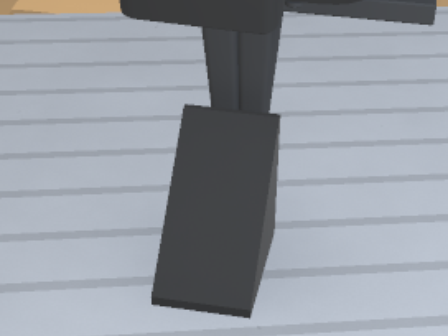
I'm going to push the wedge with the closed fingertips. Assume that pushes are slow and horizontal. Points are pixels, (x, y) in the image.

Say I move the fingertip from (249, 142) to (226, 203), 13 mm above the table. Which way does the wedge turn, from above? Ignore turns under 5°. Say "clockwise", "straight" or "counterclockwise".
straight
